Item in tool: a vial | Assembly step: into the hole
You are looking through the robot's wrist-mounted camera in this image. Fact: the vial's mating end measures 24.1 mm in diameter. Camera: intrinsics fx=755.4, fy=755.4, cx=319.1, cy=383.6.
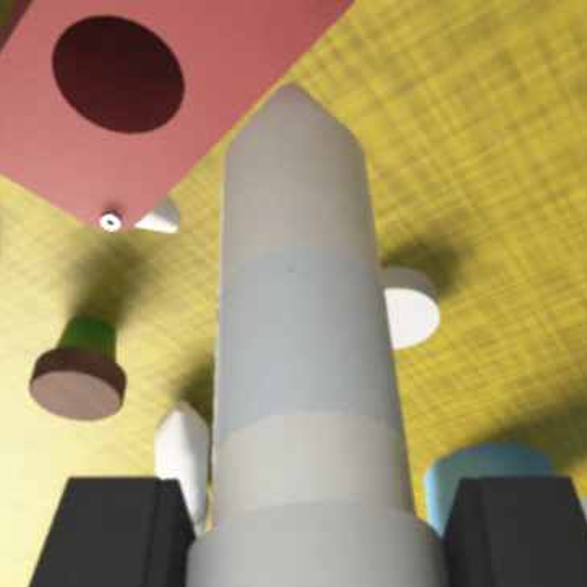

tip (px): (290, 97)
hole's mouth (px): (119, 78)
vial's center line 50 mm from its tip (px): (301, 297)
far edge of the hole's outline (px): (116, 132)
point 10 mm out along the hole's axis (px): (110, 109)
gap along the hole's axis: 9.2 mm
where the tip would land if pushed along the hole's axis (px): (291, 69)

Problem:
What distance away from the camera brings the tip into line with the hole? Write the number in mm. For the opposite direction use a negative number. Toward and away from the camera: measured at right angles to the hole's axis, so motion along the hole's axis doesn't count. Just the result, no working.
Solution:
10.5

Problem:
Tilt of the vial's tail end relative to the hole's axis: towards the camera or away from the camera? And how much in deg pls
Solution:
towards, 1 deg

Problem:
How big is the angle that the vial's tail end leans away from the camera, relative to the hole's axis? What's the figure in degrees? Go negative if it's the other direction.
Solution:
-1

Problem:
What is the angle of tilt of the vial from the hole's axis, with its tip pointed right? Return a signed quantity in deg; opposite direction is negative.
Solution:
-3
